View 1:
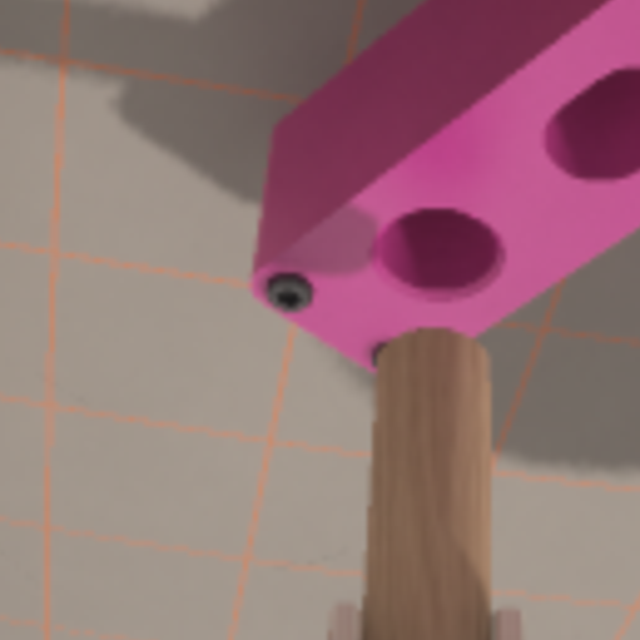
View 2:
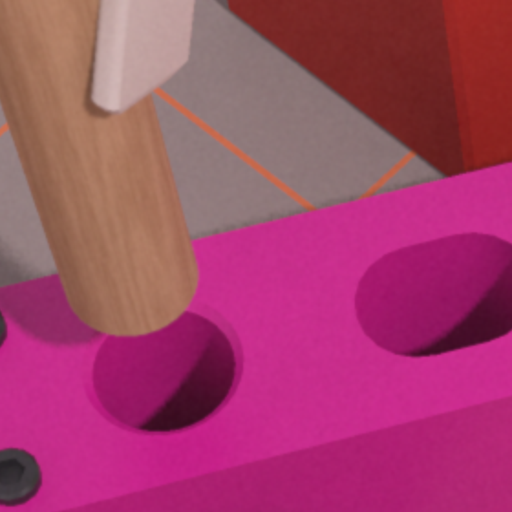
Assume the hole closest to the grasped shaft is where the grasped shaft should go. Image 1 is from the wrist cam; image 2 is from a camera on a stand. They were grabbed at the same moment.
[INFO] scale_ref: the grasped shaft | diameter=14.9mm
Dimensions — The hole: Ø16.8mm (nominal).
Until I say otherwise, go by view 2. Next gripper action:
It's lined up and straight, so guide it straight in.
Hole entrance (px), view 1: (437, 256)
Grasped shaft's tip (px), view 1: (433, 353)
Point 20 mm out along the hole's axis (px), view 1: (435, 365)
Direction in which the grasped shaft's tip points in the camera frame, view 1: [0.02, -0.65, 0.76]
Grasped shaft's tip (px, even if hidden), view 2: (134, 288)
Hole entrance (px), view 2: (162, 365)
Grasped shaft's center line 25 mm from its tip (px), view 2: (96, 164)
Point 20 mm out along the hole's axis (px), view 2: (134, 275)
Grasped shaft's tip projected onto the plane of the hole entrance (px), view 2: (158, 367)
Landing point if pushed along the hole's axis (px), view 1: (436, 258)
